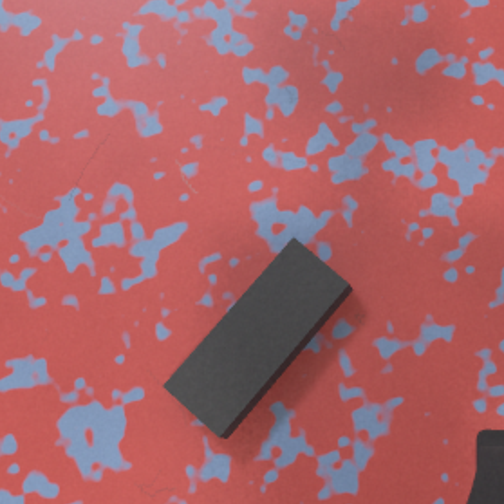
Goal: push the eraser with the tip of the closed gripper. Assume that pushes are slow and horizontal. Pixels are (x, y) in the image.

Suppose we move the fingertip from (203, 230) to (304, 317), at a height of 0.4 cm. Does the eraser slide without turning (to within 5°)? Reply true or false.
false
